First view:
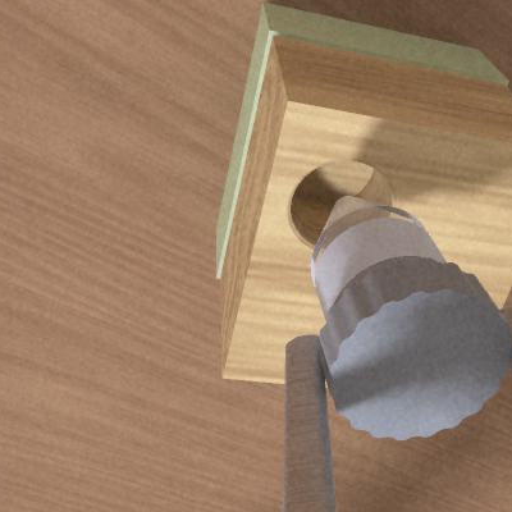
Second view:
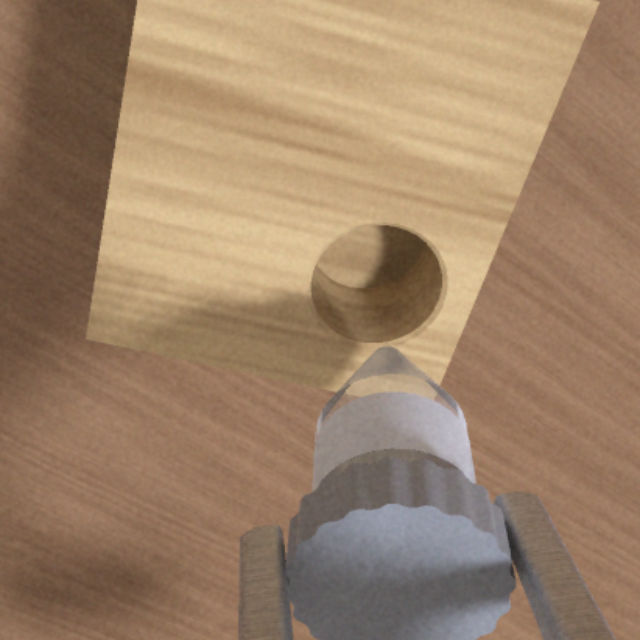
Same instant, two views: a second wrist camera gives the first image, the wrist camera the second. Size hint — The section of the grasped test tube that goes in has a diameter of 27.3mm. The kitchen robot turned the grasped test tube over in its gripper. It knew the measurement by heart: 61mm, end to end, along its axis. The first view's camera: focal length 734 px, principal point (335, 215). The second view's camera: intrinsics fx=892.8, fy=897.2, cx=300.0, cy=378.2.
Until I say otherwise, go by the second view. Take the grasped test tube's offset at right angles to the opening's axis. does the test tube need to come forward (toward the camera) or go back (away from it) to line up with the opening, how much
forward, 8.7 mm
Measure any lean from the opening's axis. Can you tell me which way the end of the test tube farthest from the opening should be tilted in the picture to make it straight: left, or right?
Right
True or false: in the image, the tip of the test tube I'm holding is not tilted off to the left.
True
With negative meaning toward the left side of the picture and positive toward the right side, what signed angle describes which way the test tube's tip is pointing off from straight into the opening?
+4°
